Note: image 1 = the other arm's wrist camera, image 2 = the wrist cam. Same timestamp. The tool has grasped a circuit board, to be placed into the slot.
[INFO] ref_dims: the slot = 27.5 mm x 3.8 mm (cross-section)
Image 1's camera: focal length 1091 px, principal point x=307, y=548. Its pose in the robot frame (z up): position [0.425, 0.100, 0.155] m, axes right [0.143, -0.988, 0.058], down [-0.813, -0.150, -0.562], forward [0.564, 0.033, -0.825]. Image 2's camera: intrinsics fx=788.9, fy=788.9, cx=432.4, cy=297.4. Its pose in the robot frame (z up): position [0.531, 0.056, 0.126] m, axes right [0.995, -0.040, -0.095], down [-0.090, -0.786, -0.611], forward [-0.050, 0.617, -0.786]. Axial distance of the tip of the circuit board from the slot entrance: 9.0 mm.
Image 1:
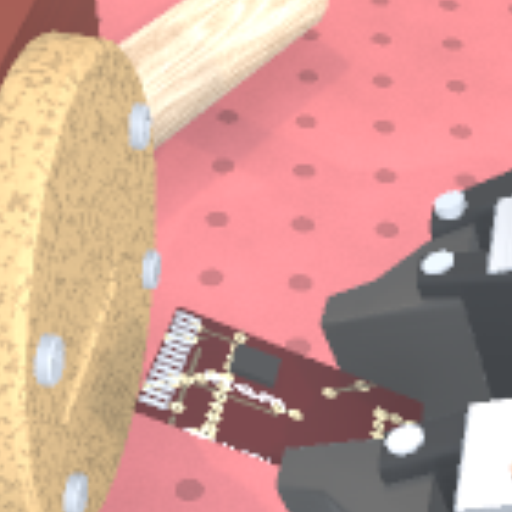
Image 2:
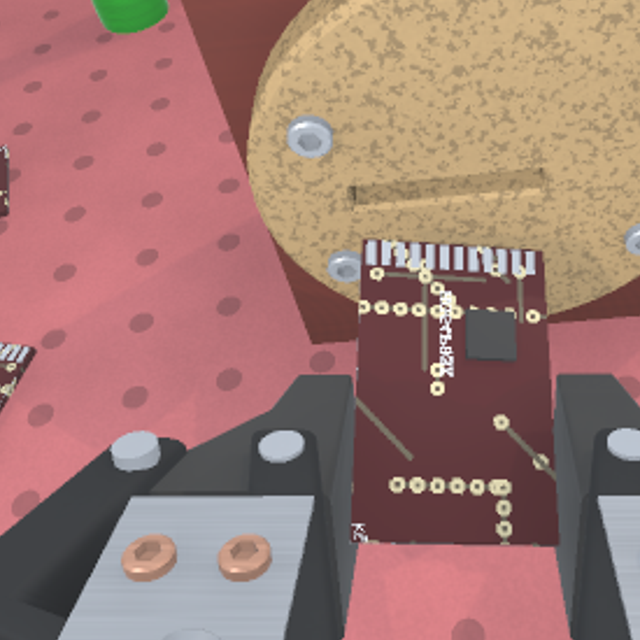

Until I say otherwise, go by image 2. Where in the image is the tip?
x=453, y=246

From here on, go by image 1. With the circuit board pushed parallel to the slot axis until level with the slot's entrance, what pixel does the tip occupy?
x=93, y=345

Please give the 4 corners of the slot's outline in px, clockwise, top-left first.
x=114, y=258, x=116, y=278, x=66, y=419, x=62, y=400

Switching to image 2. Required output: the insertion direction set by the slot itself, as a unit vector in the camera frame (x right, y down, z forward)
[-0.04, -0.79, 0.62]

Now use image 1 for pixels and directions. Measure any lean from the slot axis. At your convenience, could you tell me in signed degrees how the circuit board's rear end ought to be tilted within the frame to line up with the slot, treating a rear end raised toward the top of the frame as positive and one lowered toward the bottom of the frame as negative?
+12.9°

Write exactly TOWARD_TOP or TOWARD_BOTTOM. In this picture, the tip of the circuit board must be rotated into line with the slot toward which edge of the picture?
TOWARD_BOTTOM

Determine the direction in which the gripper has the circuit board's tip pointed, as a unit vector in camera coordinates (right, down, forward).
[-0.93, -0.34, -0.14]

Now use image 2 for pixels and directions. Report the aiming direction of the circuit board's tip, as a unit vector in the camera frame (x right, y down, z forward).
[0.00, -0.92, 0.39]

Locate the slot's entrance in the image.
x=448, y=190

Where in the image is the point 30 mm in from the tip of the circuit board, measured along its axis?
x=455, y=463

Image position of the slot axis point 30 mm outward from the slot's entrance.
x=461, y=365

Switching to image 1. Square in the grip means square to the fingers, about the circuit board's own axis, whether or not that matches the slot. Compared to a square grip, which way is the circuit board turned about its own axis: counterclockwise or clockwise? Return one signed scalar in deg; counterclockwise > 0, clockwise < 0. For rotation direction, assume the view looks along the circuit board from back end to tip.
-10.0

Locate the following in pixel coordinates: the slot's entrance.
x=91, y=335

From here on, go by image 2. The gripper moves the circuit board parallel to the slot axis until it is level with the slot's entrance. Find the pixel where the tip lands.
x=449, y=200

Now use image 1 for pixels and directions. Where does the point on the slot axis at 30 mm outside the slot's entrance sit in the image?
x=307, y=367

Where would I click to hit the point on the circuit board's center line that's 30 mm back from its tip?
x=355, y=432

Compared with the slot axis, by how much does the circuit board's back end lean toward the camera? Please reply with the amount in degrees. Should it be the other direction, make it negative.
-8.4

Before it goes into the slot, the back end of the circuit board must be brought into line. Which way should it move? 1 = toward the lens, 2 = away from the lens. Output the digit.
1

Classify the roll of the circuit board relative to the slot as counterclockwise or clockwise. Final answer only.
clockwise

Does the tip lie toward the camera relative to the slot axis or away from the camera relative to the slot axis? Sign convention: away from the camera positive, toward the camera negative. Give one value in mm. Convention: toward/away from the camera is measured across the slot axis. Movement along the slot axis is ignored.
1.5

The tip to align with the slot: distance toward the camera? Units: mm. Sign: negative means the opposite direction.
1.5

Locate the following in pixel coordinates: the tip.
x=156, y=355

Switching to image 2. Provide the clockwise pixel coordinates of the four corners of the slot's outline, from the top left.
x=350, y=190, x=544, y=171, x=543, y=190, x=355, y=208

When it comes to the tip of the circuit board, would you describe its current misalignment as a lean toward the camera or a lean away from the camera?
Toward

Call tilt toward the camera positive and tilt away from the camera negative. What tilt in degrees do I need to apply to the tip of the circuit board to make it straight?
-15.0°
